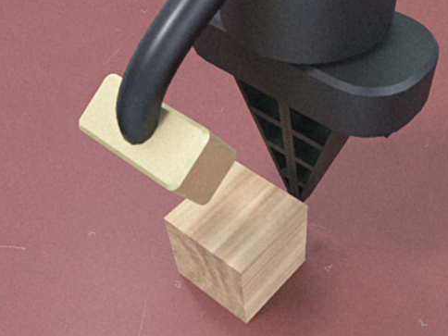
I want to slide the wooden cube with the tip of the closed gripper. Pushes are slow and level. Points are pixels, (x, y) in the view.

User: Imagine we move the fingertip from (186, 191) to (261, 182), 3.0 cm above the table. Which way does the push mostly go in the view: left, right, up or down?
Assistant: right

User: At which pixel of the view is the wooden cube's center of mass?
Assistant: (239, 240)

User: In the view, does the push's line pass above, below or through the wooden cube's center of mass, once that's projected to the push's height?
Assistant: Above it

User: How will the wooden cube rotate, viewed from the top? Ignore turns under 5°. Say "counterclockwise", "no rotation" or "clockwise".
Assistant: clockwise
